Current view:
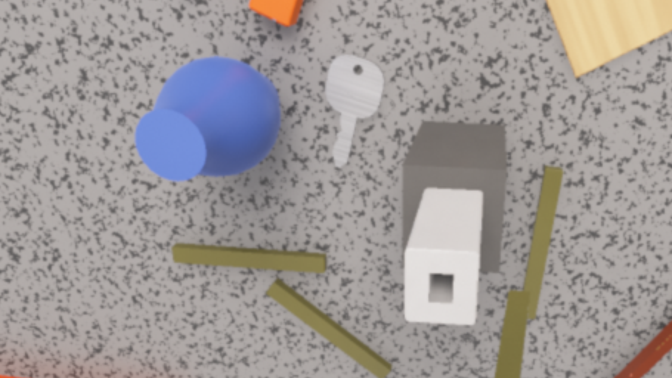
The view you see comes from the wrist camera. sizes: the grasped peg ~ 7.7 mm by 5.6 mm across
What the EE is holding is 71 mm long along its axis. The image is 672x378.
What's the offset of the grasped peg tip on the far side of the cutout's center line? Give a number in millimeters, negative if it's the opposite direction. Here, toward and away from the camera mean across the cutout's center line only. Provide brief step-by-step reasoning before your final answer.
Leading end at x=518, y=302, cutout at x=441, y=288
Gap along the axis ≈ 2.5 mm
Pushed straight in, it lands at x=518, y=297
Its miss has a component of 5.7 px farther from the camera
Scale that way ≈ 3.38 px/mm
Offset = 5.7 / 3.38 = 1.7 mm
Final answer: +1.7

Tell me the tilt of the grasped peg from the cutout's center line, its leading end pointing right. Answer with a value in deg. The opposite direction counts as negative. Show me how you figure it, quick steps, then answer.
Leading end at x=518, y=302
20 mm back along its center line: x=512, y=346
If it were straight, that would be at x=520, y=338
The difference has a component of 7.8 px left
At about 4.15 px/mm, that's 7.8 / 4.15 = 1.9 mm
Its tail end leans asin(1.9 / 20) = 5° that way, so its leading end points right
Final answer: +5

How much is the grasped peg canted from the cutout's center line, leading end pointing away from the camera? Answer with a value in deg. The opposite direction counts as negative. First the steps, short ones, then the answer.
If it were straight, the grasped peg would be seen about 26° from end-on
It's seen about 33° from end-on
Its tail end leans 33 - 26 = 7° farther from the camera, so its leading end points closer to the camera
Final answer: -7

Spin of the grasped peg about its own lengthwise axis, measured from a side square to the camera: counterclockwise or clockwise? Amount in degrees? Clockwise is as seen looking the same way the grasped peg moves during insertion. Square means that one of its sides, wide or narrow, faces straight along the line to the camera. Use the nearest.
counterclockwise, 3°
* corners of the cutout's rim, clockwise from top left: x=429, y=272, x=454, y=274, x=452, y=303, x=428, y=302
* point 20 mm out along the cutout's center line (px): x=435, y=322
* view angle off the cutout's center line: 25°
